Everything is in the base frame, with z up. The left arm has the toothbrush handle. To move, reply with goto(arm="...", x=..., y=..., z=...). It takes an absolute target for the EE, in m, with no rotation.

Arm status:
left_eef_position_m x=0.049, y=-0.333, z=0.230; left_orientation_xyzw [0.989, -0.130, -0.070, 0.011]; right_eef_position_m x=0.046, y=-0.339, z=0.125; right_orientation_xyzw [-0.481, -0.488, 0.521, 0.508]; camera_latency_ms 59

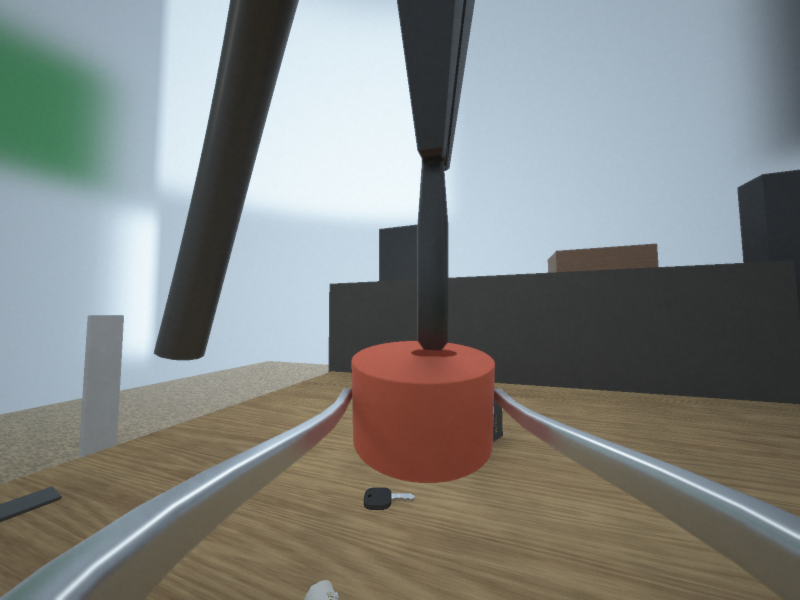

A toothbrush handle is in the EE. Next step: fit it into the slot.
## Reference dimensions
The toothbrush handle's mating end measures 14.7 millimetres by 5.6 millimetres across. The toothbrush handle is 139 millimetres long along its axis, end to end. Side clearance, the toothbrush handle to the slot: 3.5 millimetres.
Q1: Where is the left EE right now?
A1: x=0.049, y=-0.333, z=0.230
